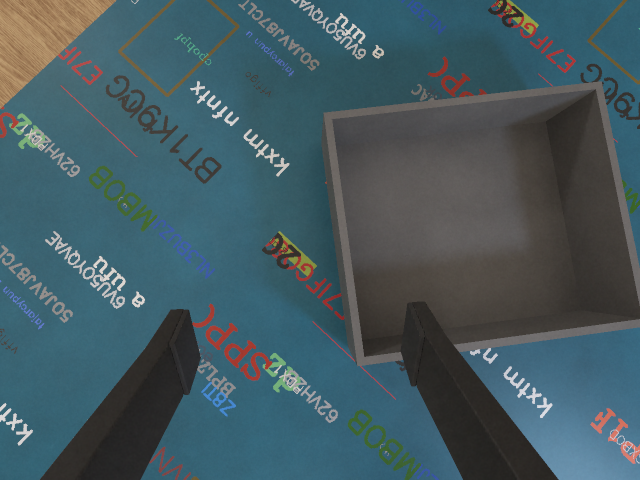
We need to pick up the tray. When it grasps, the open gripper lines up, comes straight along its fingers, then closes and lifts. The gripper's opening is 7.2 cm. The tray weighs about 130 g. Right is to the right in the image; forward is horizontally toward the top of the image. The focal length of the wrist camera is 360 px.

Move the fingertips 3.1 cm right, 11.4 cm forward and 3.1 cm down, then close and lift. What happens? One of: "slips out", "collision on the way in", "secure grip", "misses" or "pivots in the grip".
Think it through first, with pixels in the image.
Open fingertips: (293, 70) and (448, 68)
Their height above the table: 6.8 cm
Way in: clear.
Between the pads: nothing. They close 3.1 cm to the side of it.
Answer: misses
